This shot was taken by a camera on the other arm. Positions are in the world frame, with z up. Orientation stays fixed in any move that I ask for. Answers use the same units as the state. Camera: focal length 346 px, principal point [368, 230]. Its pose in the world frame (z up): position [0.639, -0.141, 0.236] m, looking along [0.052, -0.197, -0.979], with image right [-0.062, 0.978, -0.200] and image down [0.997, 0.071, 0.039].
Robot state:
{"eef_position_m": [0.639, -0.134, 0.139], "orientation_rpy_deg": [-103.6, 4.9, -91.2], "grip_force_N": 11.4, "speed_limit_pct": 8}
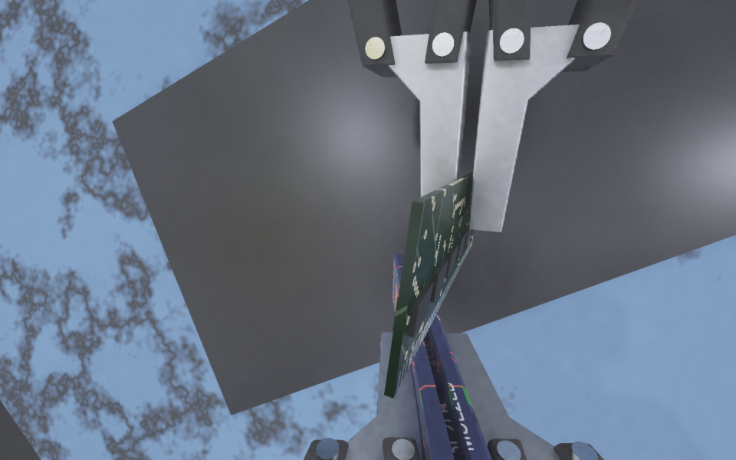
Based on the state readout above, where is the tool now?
[0.639, -0.134, 0.139]
